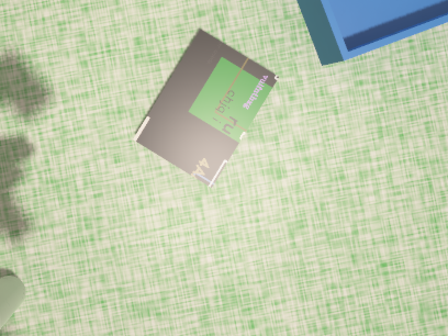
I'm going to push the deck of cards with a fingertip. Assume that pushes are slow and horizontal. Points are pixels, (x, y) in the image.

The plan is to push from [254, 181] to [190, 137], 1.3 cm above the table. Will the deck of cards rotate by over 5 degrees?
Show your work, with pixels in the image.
In the image, it goes mostly left.
The center of mass is at [205, 107].
The push's line passes below the center of mass.
Pushing left, below the center of mass, turns it clockwise.
Answer: Yes.
